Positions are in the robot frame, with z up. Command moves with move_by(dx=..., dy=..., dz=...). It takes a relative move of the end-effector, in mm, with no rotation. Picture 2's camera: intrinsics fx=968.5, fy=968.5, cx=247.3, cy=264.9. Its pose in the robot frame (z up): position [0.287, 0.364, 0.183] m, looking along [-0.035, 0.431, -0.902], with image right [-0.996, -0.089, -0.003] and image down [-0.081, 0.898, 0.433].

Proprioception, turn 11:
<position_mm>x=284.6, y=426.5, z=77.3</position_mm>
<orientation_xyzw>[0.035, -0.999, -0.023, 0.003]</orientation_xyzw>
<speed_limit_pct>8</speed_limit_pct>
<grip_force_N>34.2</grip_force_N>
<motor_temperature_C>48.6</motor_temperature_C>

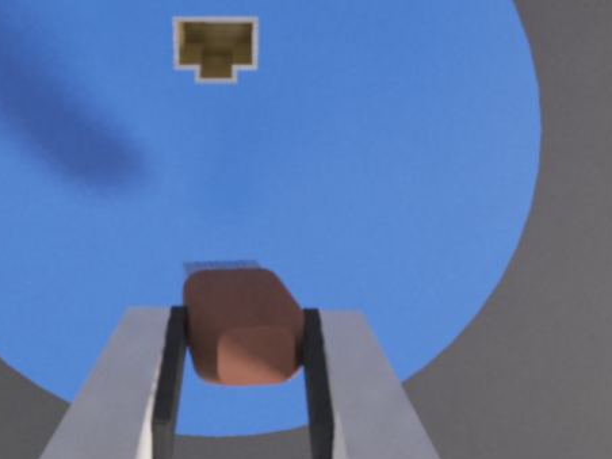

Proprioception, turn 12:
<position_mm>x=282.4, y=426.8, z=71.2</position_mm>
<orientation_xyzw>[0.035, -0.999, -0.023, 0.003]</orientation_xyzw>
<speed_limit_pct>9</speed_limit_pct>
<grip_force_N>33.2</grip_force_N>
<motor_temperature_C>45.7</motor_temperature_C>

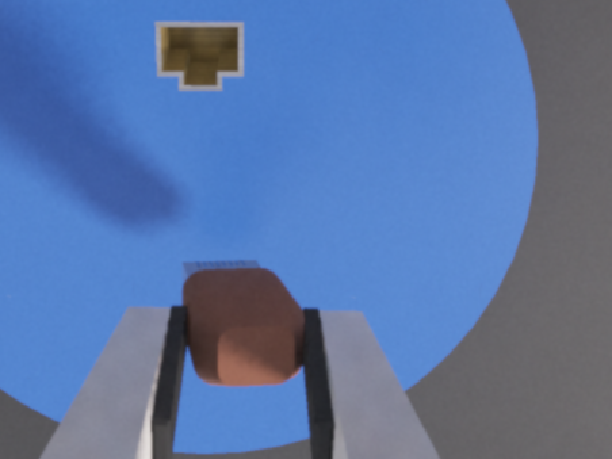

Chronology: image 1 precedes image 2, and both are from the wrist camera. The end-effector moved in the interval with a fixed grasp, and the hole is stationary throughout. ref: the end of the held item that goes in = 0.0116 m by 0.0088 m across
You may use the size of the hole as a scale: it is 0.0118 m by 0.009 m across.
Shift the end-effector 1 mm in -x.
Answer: move_by(dx=-1.0, dy=0.0, dz=0.0)
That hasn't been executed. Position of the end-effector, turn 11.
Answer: x=284.6, y=426.5, z=77.3
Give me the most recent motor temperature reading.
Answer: 45.7 C
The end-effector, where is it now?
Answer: x=282.4, y=426.8, z=71.2
